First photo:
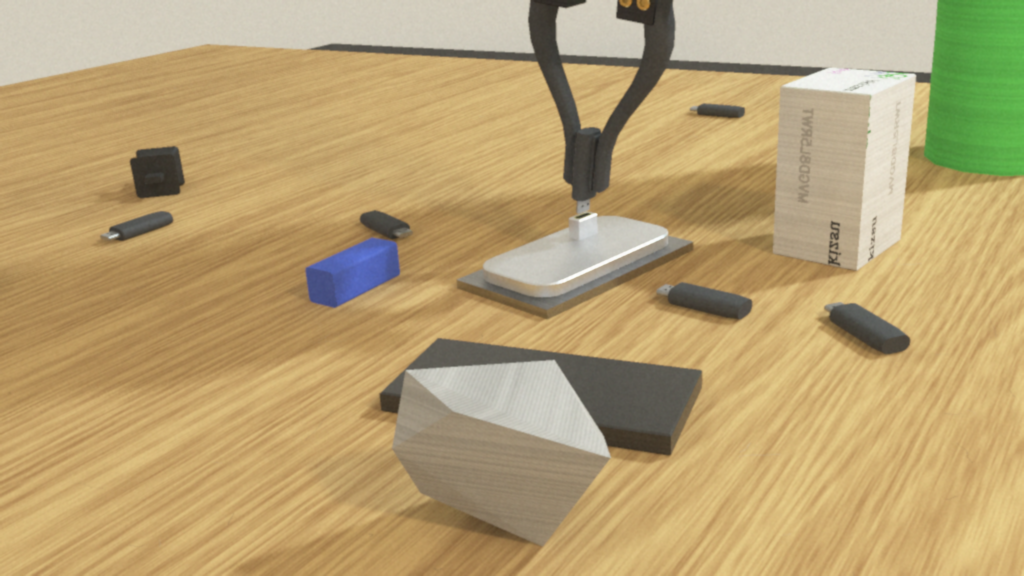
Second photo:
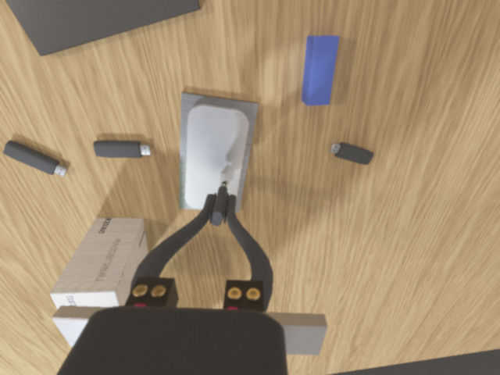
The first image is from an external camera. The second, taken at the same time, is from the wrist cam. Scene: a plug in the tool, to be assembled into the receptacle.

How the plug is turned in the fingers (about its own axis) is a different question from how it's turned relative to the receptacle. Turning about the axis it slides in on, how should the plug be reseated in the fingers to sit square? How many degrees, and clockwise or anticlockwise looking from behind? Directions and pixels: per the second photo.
8 degrees anticlockwise

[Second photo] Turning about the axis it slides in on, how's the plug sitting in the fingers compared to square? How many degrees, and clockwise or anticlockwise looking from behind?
8 degrees clockwise

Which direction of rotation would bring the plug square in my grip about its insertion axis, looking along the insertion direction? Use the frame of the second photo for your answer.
Counterclockwise

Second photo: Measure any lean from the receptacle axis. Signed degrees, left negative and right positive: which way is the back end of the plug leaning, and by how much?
-8°
